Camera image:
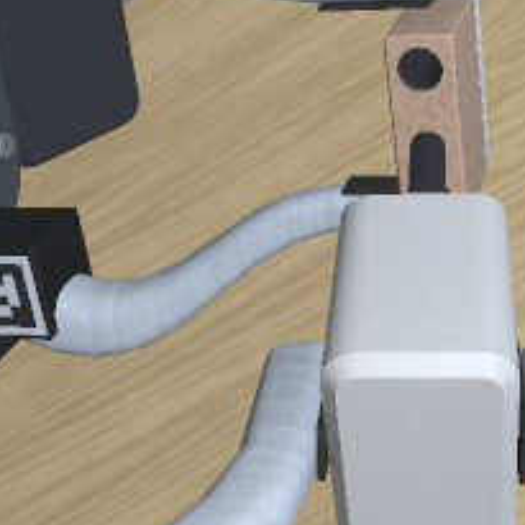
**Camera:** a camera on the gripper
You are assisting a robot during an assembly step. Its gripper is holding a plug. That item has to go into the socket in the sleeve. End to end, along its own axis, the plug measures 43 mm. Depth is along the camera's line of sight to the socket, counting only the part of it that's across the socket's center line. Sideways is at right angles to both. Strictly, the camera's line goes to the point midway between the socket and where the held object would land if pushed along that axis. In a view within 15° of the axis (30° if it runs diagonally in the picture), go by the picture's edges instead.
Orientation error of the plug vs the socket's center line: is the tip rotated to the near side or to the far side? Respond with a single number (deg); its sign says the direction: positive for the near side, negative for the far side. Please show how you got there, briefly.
Tip at (429, 202)
30 mm back along its center line: (425, 383)
If it were straight, that would be at (376, 334)
The difference has a component of 31.9 px to the far side
At about 7.86 px/mm, that's 31.9 / 7.86 = 4.1 mm
Its back end leans asin(4.1 / 30) = 8° that way, so its tip points to the near side
Answer: 8
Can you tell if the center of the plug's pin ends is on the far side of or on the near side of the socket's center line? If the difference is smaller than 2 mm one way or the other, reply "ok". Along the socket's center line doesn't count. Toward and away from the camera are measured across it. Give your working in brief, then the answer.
Tip at (429, 202), socket at (426, 137)
Gap along the axis ≈ 5.4 mm
Pushed straight in, it lands at (436, 184)
Its miss has a component of 39.1 px to the far side
Scale that way ≈ 6.68 px/mm
Offset = 39.1 / 6.68 = 5.9 mm
Answer: Far side
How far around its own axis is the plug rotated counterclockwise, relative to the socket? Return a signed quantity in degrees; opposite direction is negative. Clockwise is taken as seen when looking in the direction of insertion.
-5
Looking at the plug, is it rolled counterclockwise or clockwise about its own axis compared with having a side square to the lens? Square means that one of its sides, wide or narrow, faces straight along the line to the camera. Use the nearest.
Counterclockwise
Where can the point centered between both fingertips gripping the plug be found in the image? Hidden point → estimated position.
(425, 359)
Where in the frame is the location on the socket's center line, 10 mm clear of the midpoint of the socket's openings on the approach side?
(411, 169)
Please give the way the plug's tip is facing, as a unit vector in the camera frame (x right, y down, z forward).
[0.02, -0.55, 0.83]
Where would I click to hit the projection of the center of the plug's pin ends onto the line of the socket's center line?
(418, 153)
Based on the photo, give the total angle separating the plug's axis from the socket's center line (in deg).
15
